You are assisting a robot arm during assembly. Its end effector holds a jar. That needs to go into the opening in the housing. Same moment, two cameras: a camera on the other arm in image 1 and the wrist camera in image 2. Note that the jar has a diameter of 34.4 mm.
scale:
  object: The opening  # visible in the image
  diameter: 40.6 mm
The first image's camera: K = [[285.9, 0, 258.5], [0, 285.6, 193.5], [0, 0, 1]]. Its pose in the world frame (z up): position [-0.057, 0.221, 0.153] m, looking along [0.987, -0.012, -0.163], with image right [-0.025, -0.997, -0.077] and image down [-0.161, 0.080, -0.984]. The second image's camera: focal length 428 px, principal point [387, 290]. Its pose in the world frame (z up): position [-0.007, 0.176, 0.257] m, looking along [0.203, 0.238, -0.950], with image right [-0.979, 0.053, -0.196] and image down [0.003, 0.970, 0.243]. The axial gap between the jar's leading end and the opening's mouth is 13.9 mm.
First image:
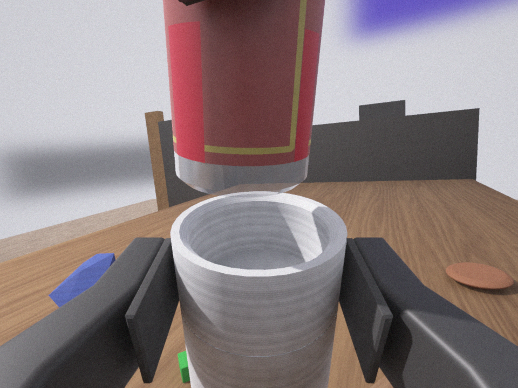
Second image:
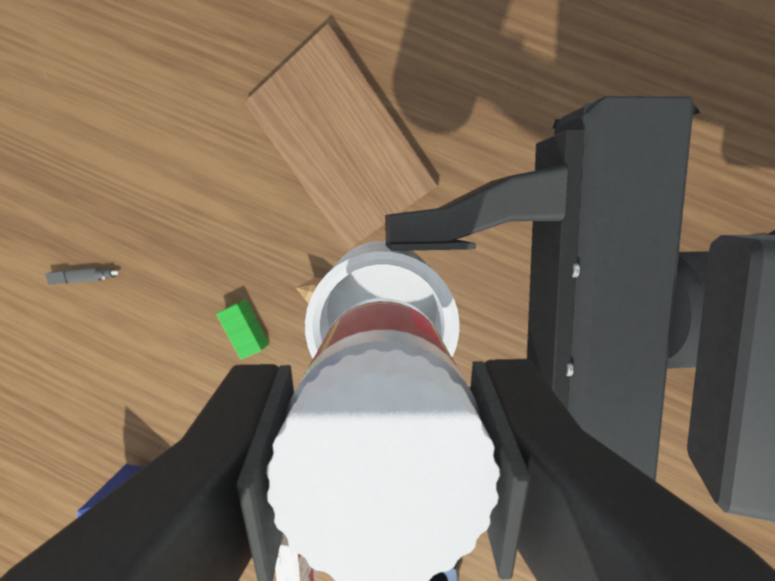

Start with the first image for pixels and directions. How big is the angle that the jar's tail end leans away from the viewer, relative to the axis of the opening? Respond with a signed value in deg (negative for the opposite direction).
0
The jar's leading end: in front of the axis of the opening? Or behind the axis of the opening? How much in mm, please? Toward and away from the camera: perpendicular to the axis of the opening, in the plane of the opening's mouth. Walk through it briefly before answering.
The first image: leading end at [242, 176], opening at [258, 222]
The second image: leading end at [382, 355], opening at [382, 328]
Let g be the gap along the axis, d the offset away from the first image's camera, and s the offset to the right in the first image
s ≈ -4.4 mm
In the first image it looks 12.4 mm out along the axis: 0.89 g + 0.46 d + 0.01 s = 12.4
In the second image it looks -0.1 mm across the axis (right is positive): -1.0 d - 0.02 s = -0.1
Solving: g = 13.9 mm, d = 0.2 mm
Final answer: behind, 0.2 mm
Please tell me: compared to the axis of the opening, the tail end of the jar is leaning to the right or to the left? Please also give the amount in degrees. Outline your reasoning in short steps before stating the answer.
Leading end at [242, 176]
30 mm back along its center line: [244, 53]
If it were straight, that would be at [239, 53]
The difference has a component of 5.1 px to the right
At about 4.32 px/mm, that's 5.1 / 4.32 = 1.2 mm
Its tail end leans asin(1.2 / 30) = 2° that way, so its leading end points to the left
Final answer: right, 2 degrees
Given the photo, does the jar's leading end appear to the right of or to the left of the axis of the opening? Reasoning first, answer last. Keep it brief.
Leading end at [242, 176], opening at [258, 222]
Gap along the axis ≈ 13.9 mm
Pushed straight in, it lands at [243, 222]
Its miss has a component of 15.1 px to the left
Scale that way ≈ 3.47 px/mm
Offset = 15.1 / 3.47 = 4.4 mm
Final answer: left
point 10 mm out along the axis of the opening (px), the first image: [258, 189]
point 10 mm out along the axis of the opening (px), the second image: [382, 337]
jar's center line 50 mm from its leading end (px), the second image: [383, 438]
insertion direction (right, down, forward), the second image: [-0.02, -0.17, 0.98]
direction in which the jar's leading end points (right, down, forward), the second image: [-0.01, -0.13, 0.99]
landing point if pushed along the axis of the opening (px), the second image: [382, 341]
